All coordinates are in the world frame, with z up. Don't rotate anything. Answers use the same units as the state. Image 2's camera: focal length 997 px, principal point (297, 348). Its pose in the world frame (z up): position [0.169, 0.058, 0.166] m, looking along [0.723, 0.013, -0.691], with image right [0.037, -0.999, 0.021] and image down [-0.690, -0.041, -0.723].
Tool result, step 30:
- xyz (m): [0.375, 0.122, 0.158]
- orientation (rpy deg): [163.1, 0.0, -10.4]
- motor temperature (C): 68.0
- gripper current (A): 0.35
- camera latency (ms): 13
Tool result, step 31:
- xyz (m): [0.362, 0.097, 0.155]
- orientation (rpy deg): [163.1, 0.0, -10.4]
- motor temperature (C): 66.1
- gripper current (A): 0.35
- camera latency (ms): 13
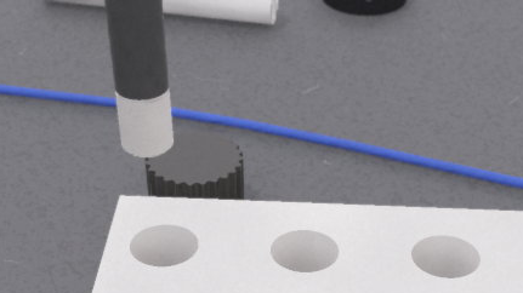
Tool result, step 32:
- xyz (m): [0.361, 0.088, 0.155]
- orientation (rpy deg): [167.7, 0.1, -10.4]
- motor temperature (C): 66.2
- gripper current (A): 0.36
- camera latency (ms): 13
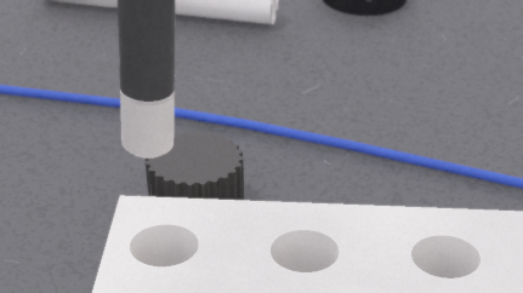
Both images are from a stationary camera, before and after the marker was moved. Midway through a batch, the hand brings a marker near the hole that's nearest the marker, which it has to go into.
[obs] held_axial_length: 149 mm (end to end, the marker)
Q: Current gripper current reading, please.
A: 0.36 A
